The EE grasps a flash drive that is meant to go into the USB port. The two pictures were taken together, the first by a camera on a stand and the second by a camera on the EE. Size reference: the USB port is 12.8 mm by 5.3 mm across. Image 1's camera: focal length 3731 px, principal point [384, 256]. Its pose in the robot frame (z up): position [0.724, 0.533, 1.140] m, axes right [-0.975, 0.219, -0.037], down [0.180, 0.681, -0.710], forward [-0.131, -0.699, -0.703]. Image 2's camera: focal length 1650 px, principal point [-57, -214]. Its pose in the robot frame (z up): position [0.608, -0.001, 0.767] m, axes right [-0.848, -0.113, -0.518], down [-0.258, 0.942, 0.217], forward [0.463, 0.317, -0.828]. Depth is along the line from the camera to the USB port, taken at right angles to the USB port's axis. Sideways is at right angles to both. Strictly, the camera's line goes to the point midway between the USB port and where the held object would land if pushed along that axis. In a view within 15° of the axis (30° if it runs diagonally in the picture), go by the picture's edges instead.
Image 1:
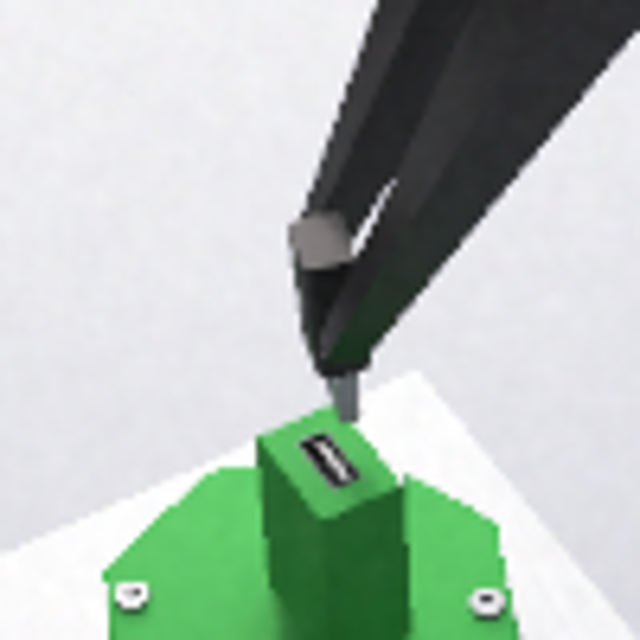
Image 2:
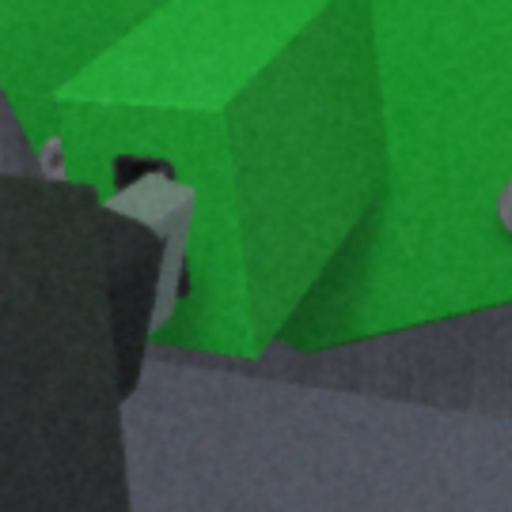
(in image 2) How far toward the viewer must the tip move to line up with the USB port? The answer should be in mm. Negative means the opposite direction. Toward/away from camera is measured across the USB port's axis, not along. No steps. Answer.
-6.3
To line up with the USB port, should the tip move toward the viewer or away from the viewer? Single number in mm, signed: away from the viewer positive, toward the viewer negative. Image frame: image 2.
6.3
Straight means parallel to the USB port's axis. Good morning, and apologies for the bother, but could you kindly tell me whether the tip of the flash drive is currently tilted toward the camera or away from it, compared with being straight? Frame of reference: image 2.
Away
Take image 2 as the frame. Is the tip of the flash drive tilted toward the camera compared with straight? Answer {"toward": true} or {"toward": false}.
{"toward": false}
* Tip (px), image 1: [344, 402]
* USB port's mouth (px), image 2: [151, 226]
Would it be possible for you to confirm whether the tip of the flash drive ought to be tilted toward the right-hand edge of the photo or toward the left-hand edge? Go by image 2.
It ought to be tilted toward the left-hand edge.
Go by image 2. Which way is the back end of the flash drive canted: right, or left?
It's canted left.
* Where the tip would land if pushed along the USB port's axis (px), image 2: [202, 198]
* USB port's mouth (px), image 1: [329, 460]
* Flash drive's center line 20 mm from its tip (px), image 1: [332, 317]
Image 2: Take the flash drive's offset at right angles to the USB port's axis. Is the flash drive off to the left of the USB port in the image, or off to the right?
It's off to the right.
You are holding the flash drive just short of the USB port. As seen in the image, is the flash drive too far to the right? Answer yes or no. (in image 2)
Yes
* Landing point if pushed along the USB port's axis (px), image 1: [346, 436]
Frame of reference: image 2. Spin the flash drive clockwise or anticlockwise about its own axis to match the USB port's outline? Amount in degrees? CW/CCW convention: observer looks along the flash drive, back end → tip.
16° anticlockwise
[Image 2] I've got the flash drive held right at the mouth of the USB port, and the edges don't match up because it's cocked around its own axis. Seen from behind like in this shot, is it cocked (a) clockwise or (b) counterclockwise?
a
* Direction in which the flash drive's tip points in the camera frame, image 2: [0.53, -0.10, 0.84]
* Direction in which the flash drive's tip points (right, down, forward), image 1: [0.10, 0.78, 0.62]
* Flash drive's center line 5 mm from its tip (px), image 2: [135, 263]
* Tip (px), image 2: [160, 243]
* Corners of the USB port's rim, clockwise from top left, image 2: [116, 159], [168, 164], [185, 293], [134, 286]
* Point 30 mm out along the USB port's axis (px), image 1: [321, 345]
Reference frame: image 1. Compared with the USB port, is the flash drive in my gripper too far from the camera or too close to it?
It's too far from the camera.
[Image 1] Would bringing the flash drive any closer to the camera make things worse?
No
